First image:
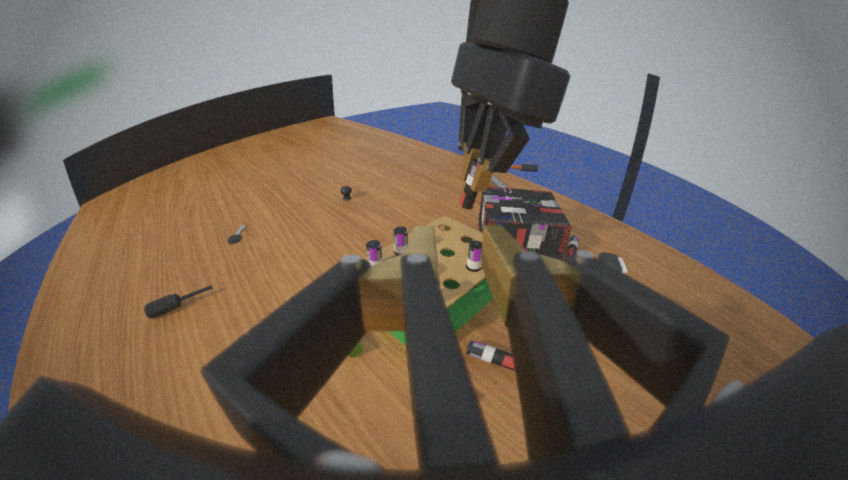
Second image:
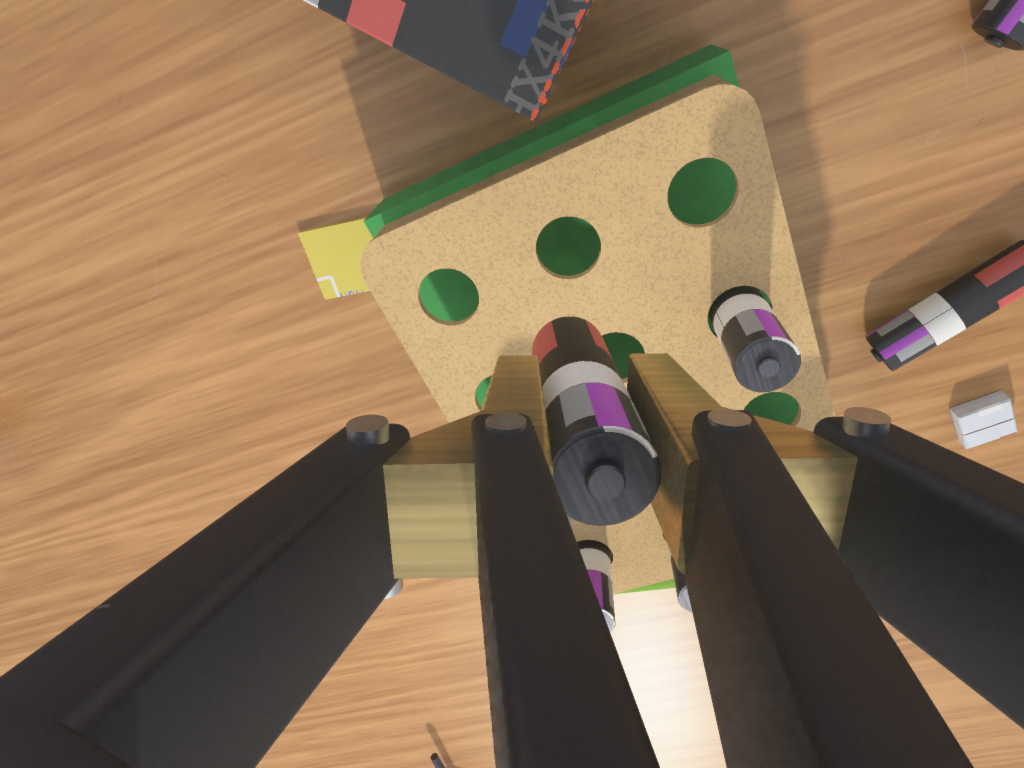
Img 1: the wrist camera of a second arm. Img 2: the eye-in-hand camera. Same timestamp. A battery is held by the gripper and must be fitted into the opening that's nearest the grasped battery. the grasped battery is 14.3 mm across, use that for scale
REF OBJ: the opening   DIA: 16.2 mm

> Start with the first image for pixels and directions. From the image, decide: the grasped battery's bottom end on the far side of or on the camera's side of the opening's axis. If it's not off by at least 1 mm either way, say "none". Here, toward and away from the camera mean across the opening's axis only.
camera's side

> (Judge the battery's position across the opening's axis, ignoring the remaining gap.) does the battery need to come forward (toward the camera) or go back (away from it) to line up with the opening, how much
back, 3.3 mm

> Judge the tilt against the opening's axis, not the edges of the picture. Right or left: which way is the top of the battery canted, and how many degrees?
Right, 11 degrees

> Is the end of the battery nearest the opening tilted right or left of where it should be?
left
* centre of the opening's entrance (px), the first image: (467, 239)
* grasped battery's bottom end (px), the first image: (466, 206)
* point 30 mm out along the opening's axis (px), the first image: (470, 215)
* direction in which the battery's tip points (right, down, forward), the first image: [-0.20, 0.80, 0.57]
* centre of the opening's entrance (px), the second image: (568, 248)
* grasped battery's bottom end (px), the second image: (568, 350)
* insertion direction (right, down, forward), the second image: [0.07, -0.52, 0.85]
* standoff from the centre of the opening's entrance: 0.0421 m
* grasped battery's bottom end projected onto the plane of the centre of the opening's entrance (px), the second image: (567, 272)
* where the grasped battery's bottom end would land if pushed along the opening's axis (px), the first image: (462, 240)
